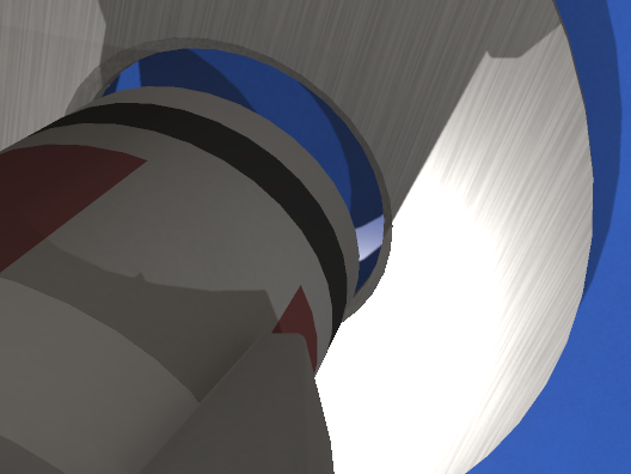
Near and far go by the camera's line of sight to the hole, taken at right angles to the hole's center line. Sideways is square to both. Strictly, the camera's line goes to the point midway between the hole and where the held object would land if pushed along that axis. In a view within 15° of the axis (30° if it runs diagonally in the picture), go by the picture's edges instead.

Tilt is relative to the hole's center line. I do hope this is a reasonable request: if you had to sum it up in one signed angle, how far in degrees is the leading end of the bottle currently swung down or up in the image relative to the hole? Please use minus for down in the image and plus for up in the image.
+2°

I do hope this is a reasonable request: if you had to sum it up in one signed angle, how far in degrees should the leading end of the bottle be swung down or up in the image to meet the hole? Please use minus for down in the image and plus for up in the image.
-2°

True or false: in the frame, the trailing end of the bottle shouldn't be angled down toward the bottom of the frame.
True

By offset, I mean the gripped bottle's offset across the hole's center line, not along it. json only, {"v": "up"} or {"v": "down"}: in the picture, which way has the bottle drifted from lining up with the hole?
{"v": "down"}

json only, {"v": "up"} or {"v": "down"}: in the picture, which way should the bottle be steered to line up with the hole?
{"v": "up"}

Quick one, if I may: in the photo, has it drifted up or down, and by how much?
Down, 1 mm
